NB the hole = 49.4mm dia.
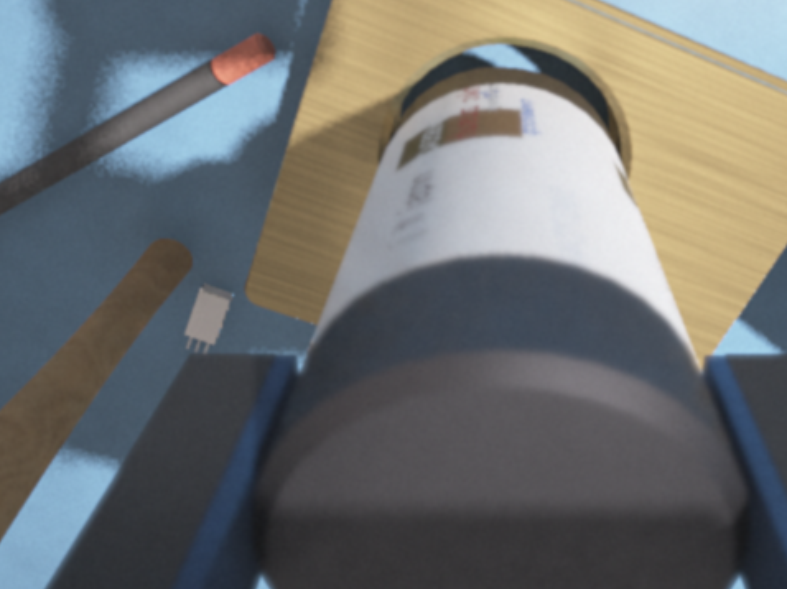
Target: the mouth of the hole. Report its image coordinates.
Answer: (505, 163)

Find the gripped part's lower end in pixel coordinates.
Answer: (500, 176)

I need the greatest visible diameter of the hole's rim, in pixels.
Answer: 235 px

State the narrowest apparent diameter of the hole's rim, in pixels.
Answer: 216 px

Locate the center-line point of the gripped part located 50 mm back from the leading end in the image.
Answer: (500, 320)

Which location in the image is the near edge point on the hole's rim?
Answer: (504, 46)

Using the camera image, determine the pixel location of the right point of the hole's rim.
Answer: (622, 162)

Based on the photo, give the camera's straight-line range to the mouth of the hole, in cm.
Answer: 15.0 cm

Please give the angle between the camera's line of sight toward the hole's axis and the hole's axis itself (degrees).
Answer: 23°

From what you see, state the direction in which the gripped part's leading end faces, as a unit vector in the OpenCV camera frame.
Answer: [0.00, -0.43, 0.90]

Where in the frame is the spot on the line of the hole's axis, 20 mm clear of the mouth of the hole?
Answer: (505, 205)

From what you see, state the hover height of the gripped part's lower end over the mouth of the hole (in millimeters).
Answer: 4.1 mm

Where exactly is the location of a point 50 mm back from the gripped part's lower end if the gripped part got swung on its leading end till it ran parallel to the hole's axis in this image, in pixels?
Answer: (500, 320)

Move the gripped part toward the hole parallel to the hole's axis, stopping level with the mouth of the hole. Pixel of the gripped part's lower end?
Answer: (500, 168)

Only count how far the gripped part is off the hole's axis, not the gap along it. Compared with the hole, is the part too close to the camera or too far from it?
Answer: Too far

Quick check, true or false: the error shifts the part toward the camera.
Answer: False
